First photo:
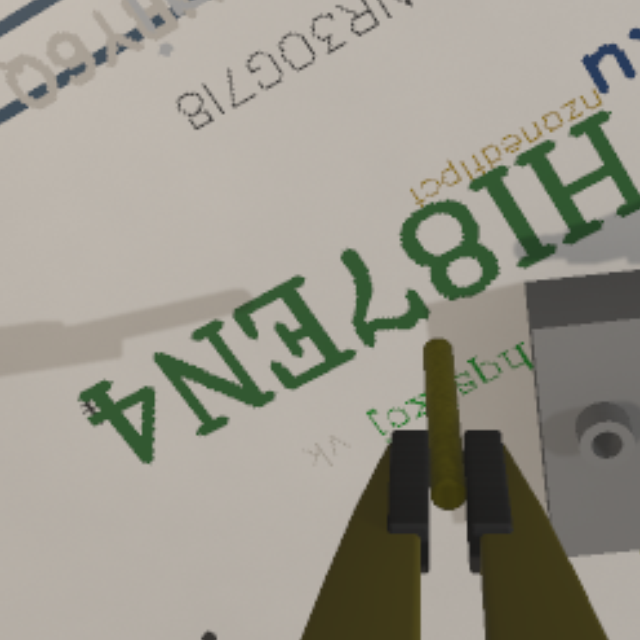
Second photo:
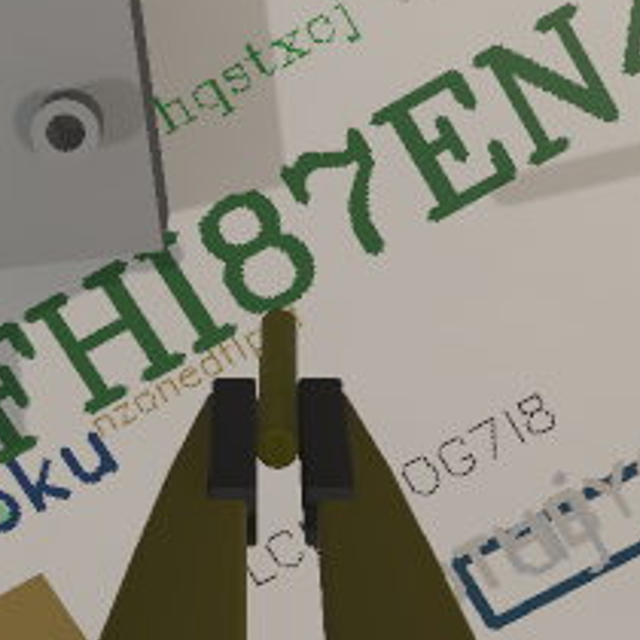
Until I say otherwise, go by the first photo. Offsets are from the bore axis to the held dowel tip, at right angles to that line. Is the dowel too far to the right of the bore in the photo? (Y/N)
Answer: N
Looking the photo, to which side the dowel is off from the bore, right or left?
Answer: Left
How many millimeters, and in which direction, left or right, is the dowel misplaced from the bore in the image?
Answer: 26.5 mm, left
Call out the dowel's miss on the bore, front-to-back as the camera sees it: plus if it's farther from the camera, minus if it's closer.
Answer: -29.7 mm
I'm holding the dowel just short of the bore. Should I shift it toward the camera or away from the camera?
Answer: I should shift it away from the camera.
